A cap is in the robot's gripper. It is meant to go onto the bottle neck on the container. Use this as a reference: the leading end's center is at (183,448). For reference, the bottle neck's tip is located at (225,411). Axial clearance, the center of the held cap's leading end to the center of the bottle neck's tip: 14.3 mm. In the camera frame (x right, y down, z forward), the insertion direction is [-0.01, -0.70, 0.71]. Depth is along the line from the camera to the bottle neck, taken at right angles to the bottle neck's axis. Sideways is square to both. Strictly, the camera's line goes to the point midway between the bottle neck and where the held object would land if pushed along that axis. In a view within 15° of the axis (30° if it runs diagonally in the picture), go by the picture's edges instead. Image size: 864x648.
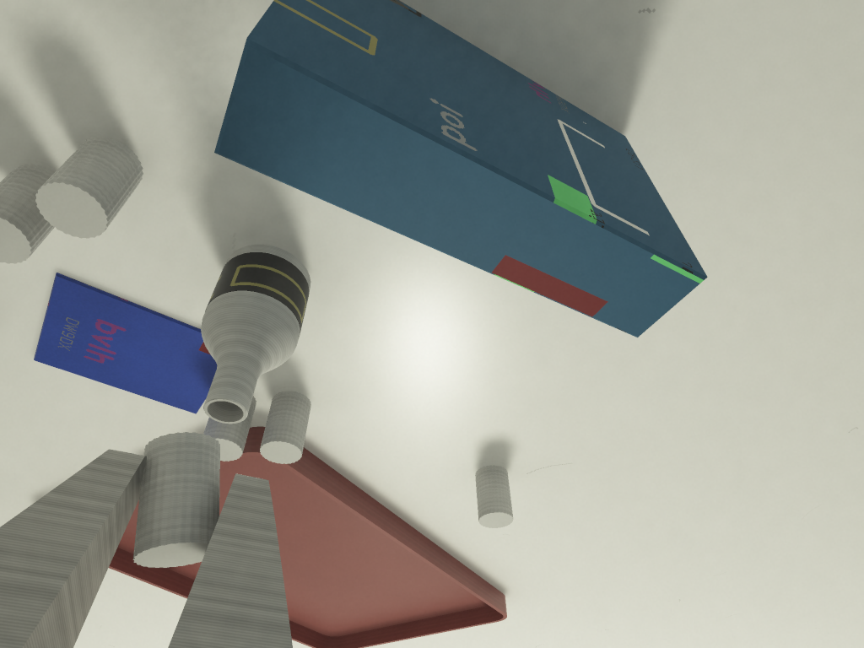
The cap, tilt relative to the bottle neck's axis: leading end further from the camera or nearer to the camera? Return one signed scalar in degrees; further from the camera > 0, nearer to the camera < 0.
-3
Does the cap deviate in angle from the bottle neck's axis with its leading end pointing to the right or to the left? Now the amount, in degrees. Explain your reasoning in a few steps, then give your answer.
Leading end at (183,448)
20 mm back along its center line: (178,539)
If it were straight, that would be at (151,536)
The difference has a component of 27.0 px to the right
At about 5.37 px/mm, that's 27.0 / 5.37 = 5.0 mm
Its tail end leans asin(5.0 / 20) = 14° that way, so its leading end points to the left
Answer: left, 14 degrees
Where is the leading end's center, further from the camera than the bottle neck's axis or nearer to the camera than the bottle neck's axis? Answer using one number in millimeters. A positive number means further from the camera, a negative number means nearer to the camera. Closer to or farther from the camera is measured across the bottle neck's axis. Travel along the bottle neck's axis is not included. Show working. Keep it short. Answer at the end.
Leading end at (183,448), bottle neck at (225,411)
Gap along the axis ≈ 14.3 mm
Pushed straight on, it lands at (202,397)
Its miss has a component of 8.5 px nearer to the camera
Scale that way ≈ 2.38 px/mm
Offset = 8.5 / 2.38 = 3.6 mm
Answer: -3.6
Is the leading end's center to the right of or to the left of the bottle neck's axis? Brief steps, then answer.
Leading end at (183,448), bottle neck at (225,411)
Gap along the axis ≈ 14.3 mm
Pushed straight on, it lands at (202,397)
Its miss has a component of 26.9 px to the left
Scale that way ≈ 4.31 px/mm
Offset = 26.9 / 4.31 = 6.2 mm
Answer: left
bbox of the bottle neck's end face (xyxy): [203, 398, 247, 424]
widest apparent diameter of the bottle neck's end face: 45 px
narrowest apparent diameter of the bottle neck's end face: 24 px
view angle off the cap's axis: 64 degrees
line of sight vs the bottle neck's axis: 56 degrees
